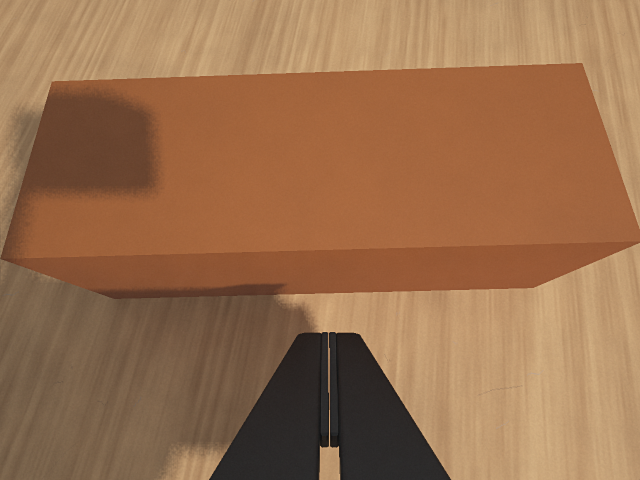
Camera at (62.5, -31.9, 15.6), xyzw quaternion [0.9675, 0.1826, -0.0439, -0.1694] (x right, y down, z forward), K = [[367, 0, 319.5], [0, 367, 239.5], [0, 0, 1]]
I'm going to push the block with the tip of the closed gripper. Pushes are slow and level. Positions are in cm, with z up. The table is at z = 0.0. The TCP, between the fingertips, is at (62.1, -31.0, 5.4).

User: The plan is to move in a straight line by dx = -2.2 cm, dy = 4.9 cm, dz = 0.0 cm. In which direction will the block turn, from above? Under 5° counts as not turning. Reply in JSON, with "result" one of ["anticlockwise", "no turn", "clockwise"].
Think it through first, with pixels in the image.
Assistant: The push goes from (328, 337) to (320, 164).
In the image, it goes mostly up.
The center of mass is at (318, 195). Projected to the push's height, it's at (316, 161).
The push's line passes through the center of mass.
Pushing up, through the center of mass, slides it with almost no turn.
Answer: {"result": "no turn"}

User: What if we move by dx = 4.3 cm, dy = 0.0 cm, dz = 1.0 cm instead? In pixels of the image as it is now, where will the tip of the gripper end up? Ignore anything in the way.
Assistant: (504, 404)

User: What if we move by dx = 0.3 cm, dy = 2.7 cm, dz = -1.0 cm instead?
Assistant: (367, 263)

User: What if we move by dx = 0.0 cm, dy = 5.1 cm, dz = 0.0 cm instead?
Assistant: (387, 182)
